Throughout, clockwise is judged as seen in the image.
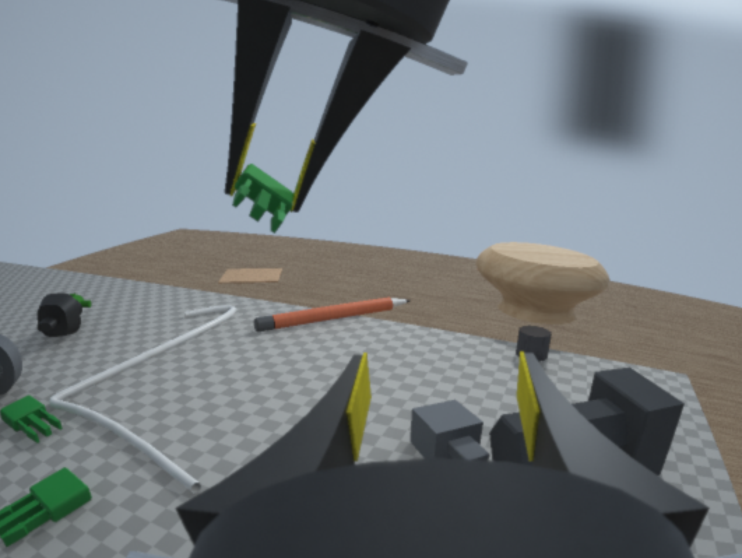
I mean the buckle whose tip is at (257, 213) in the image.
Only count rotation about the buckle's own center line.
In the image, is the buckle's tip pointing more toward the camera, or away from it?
toward

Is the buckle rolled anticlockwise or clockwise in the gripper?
clockwise
